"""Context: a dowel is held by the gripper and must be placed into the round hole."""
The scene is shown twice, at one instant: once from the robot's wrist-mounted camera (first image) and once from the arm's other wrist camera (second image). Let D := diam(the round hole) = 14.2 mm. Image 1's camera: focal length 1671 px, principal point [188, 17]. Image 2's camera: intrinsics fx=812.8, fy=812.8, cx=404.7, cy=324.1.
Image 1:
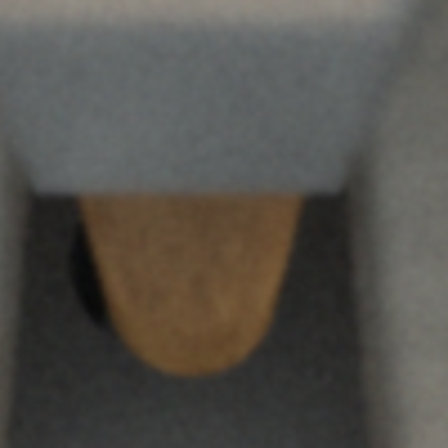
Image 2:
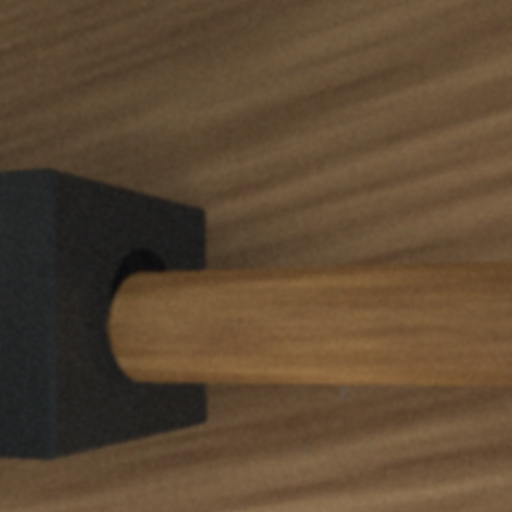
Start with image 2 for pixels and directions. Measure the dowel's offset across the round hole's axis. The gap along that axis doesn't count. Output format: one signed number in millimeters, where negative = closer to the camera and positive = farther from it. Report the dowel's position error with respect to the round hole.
-2.8
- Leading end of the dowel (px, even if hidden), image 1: [191, 294]
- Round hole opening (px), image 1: [158, 259]
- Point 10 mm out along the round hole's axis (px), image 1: [156, 230]
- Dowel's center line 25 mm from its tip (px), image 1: [191, 222]
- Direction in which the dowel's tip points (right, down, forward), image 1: [0.00, 0.34, 0.94]
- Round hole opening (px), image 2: [145, 305]
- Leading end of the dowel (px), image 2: [133, 327]
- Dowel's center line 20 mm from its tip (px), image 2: [287, 325]
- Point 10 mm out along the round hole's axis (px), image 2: [218, 304]
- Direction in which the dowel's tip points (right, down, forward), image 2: [-0.96, 0.01, 0.28]
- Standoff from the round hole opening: 0.2 mm
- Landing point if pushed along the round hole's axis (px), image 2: [131, 327]
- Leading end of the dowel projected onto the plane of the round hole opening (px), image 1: [191, 294]
